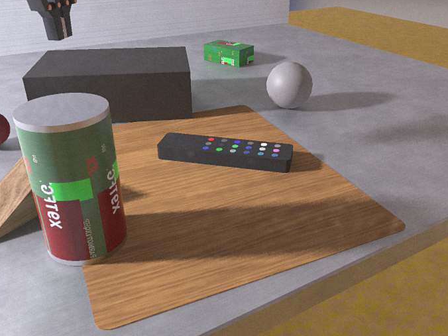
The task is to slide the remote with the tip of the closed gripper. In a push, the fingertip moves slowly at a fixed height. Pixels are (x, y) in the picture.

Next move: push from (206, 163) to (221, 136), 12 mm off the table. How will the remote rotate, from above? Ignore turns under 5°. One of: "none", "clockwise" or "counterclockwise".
clockwise
